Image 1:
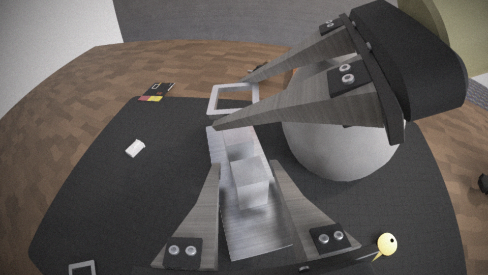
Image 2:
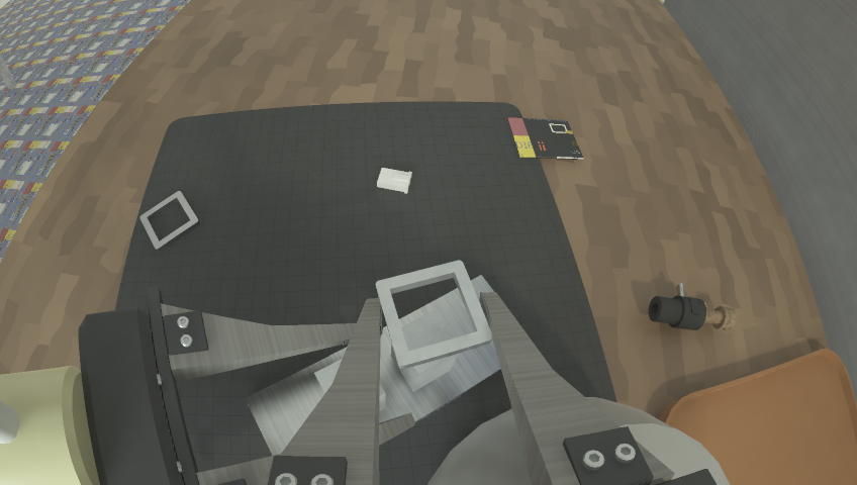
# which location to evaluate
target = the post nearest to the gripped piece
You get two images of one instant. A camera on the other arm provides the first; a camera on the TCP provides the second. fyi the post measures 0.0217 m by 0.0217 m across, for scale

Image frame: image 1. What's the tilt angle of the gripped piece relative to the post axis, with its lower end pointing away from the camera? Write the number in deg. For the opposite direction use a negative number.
3.5
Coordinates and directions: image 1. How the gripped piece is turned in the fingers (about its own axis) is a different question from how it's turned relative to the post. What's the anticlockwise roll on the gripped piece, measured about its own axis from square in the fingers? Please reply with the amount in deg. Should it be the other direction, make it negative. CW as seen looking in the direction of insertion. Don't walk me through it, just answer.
13.4
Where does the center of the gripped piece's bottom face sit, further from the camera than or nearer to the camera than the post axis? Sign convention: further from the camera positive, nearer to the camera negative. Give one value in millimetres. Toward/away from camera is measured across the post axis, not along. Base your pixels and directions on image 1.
-1.3
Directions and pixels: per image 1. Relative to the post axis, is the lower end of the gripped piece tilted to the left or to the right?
Right
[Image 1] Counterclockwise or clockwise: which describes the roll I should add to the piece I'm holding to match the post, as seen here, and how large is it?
Counterclockwise, 15.3°.
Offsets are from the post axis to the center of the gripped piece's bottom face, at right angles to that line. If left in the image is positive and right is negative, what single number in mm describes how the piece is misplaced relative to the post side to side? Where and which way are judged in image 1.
-0.8 mm
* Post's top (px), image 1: (237, 133)
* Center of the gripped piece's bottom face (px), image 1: (234, 101)
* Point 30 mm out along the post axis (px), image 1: (233, 102)
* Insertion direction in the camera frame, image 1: [0.05, 0.72, 0.69]
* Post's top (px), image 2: (426, 340)
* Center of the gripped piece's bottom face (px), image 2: (432, 314)
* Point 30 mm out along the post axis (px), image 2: (434, 313)
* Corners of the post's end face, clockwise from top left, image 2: (392, 332), (434, 309), (461, 348), (418, 374)
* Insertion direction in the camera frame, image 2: [-0.10, 0.54, 0.83]
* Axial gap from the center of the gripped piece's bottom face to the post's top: 31.6 mm
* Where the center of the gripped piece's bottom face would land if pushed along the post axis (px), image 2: (424, 343)
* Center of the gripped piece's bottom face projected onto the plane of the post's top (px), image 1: (238, 134)
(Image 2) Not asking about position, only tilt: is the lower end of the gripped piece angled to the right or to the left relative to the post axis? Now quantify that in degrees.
4.5 degrees right
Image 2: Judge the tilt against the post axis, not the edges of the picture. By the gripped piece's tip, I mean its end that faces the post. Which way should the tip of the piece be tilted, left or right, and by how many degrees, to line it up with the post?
Left, 4.5 degrees
